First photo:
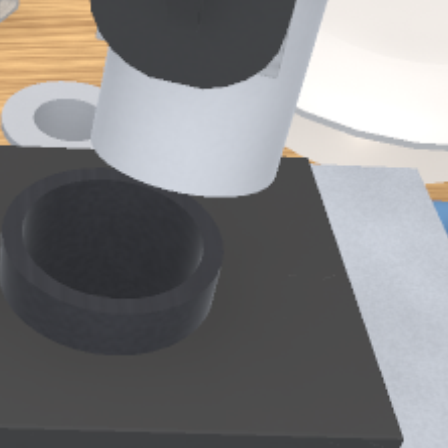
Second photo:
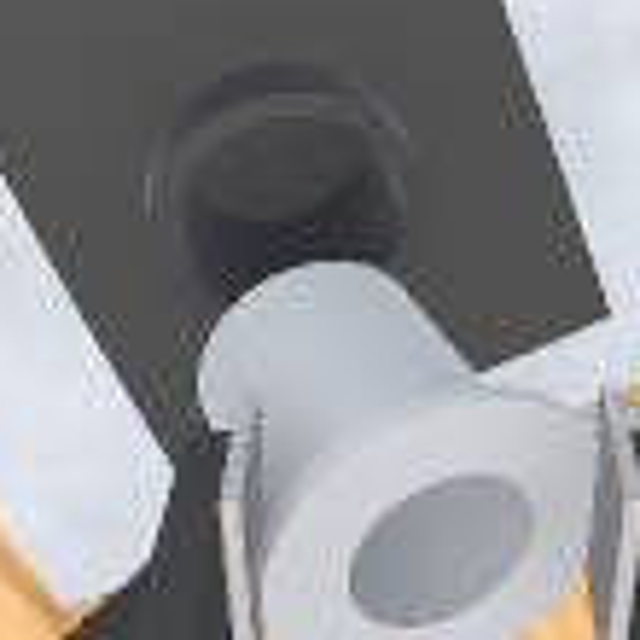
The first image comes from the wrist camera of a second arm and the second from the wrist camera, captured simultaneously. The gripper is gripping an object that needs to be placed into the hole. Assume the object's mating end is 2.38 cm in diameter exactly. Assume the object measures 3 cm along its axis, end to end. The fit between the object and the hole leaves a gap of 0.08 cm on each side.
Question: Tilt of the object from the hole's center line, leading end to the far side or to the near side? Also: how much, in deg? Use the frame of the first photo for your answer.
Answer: Near side, 12°
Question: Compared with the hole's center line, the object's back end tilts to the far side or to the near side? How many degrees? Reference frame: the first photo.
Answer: Far side, 12°
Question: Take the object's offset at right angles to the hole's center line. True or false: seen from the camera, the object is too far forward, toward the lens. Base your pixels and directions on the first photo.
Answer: True
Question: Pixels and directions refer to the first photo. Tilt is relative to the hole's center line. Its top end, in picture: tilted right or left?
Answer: right
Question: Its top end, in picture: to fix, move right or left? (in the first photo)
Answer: left
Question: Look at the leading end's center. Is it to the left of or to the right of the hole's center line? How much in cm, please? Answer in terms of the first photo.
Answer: Right, 0.72 cm
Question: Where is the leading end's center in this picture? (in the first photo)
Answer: (182, 153)
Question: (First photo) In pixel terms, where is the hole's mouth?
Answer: (112, 235)
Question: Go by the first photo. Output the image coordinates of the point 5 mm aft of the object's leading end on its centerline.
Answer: (191, 116)
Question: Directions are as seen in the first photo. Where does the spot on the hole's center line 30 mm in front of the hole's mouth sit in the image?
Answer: (143, 47)
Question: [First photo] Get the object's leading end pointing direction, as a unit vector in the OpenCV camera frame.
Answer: [-0.14, 0.84, 0.53]
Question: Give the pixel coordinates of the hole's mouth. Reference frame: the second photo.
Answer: (290, 222)
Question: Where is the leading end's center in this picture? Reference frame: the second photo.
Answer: (312, 363)
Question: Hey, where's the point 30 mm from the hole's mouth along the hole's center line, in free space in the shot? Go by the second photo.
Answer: (334, 381)
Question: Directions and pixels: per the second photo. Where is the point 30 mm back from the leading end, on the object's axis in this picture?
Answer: (442, 552)
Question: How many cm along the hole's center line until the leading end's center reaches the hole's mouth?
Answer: 1.67 cm
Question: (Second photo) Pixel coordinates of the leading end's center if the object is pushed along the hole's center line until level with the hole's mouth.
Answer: (290, 278)
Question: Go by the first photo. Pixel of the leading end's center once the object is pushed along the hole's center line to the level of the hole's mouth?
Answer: (162, 250)
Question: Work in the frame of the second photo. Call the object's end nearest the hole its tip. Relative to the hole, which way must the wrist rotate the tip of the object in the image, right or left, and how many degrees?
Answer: Right, 12 degrees
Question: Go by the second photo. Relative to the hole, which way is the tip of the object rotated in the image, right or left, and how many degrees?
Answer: Left, 12 degrees
